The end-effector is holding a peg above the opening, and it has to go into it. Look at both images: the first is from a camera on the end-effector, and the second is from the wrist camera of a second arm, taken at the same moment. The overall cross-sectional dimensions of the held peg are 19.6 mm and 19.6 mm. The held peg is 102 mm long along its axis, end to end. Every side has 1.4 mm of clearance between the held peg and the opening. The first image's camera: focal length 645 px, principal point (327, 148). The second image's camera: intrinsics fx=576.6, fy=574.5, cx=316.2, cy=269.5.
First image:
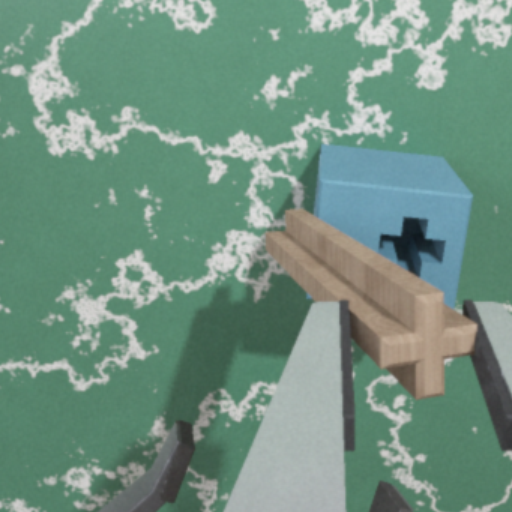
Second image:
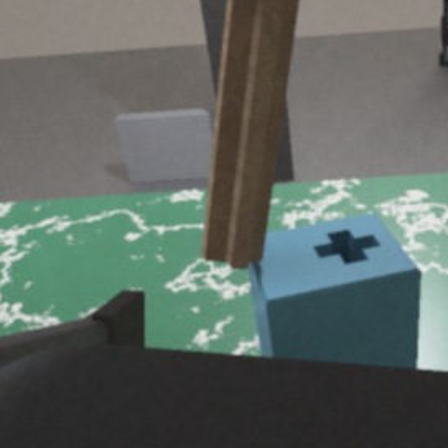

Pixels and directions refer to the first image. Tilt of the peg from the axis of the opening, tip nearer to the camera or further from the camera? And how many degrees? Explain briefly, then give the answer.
Tip at (293, 238)
50 mm back along its center line: (341, 275)
If it were straight, that would be at (284, 305)
The difference has a component of 18.2 px nearer to the camera
At about 3.6 px/mm, that's 18.2 / 3.6 = 5.1 mm
Its rear end leans asin(5.1 / 50) = 6° that way, so its tip points further from the camera
=> Further, 6 degrees
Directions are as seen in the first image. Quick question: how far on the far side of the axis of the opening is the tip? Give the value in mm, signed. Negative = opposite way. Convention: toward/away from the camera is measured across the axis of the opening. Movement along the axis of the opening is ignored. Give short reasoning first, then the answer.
The first image: tip at (293, 238), opening at (411, 248)
The second image: tip at (231, 260), opening at (347, 246)
Let g be the gap along the axis, d the offset away from the first image's camera, and s the offset to the right in the first image
s ≈ -39.0 mm
In the first image it looks -15.9 mm out along the axis: 0.38 g + 0.9 d + 0.21 s = -15.9
In the second image it looks -3.1 mm out along the axis: 0.86 g - 0.45 d + 0.26 s = -3.1
Solving: g = 3.0 mm, d = -9.8 mm
=> -9.8
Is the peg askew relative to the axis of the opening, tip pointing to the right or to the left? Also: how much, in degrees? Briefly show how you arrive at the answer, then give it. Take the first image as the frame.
Tip at (293, 238)
50 mm back along its center line: (341, 275)
If it were straight, that would be at (284, 305)
The difference has a component of 59.9 px to the right
At about 3.85 px/mm, that's 59.9 / 3.85 = 15.6 mm
Its rear end leans asin(15.6 / 50) = 18° that way, so its tip points to the left
=> Left, 18 degrees
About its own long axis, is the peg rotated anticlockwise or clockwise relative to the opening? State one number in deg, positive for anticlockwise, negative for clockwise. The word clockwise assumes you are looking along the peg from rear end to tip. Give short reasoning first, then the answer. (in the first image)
Across its tip, its midline runs from (293, 212) to (294, 263)
Matched to the opening, that would run from (295, 212) to (291, 263)
So it's rolled about 6° anticlockwise
=> +6
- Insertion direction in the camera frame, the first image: [0.00, -0.21, 0.98]
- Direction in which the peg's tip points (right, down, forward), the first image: [-0.30, -0.07, 0.95]
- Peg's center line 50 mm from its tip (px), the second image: (250, 107)
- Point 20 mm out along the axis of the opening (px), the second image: (344, 194)
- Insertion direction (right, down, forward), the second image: [0.06, 0.83, 0.55]
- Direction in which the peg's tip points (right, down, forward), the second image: [-0.16, 0.93, 0.33]
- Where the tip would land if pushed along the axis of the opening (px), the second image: (232, 267)
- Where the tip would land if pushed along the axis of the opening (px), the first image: (294, 235)
